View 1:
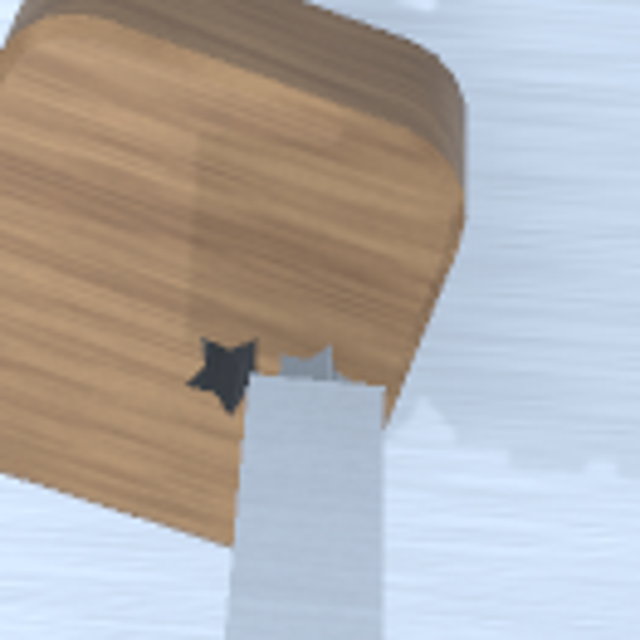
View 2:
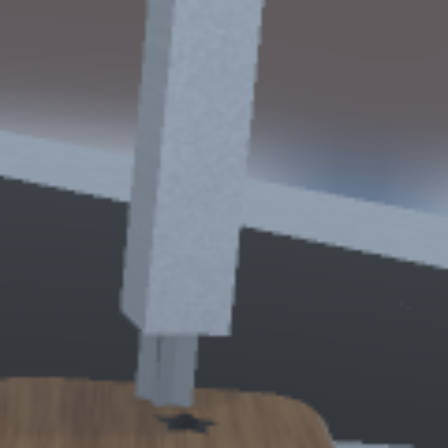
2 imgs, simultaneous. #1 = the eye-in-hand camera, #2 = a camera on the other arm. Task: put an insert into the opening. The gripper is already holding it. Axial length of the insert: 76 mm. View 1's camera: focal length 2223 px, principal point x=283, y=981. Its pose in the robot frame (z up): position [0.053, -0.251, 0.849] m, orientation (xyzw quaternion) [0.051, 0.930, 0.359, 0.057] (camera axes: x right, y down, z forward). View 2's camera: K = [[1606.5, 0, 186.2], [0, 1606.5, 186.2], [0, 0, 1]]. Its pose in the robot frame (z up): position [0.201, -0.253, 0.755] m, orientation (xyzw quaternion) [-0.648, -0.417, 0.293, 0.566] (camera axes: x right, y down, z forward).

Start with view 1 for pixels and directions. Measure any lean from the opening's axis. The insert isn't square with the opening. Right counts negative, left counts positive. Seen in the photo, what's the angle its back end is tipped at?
-2°

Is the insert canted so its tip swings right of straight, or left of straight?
Left

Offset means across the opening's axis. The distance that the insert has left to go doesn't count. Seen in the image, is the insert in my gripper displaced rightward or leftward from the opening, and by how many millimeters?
Rightward, 5.9 mm

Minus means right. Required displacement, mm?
5.9 mm

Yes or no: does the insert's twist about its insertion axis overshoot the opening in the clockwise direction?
No

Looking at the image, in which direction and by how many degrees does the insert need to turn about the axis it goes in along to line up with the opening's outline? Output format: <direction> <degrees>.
clockwise 14

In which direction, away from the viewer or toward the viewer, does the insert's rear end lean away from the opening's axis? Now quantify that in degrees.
away, 1°
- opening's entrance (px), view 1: x=229, y=373
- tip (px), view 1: x=314, y=380
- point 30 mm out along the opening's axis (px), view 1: x=186, y=606
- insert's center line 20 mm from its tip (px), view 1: x=306, y=533
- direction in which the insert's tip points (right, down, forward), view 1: [0.03, -0.69, 0.73]
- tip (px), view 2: x=166, y=399
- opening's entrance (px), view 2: x=186, y=423
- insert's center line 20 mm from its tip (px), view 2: x=185, y=198
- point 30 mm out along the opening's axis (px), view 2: x=217, y=108
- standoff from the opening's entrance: 0.3 mm
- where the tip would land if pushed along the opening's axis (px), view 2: x=166, y=402
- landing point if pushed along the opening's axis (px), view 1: x=314, y=378
